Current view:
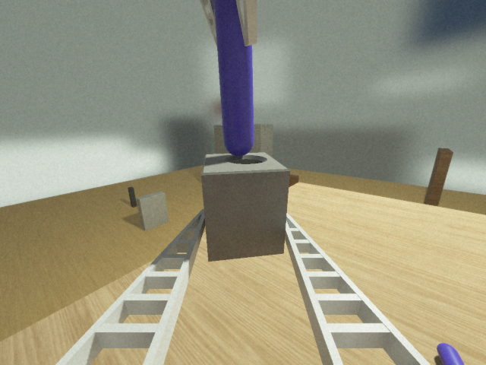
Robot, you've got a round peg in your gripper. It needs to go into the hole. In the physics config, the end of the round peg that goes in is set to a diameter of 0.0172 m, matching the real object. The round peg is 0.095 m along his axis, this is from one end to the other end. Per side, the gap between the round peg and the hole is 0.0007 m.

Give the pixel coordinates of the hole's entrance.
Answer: [246, 159]

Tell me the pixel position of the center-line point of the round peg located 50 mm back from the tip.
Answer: [235, 55]

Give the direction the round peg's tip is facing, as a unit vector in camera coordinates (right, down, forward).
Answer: [0.04, 0.95, 0.30]

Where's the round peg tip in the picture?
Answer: [239, 155]

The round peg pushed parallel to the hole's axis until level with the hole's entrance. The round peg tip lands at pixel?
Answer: [239, 156]

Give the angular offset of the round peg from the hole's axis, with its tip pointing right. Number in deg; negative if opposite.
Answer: 2

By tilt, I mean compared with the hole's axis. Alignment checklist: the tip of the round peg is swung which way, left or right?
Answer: right

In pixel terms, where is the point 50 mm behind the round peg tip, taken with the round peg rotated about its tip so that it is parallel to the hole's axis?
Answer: [238, 54]

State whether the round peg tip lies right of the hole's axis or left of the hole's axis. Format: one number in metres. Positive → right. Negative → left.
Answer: -0.0037

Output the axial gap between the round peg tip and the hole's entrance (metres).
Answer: 0.0002 m

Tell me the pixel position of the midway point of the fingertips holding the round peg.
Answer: [237, 51]

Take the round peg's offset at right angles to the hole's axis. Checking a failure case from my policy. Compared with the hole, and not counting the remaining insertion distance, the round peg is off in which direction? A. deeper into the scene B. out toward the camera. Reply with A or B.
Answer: A

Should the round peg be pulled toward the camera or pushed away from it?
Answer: pulled
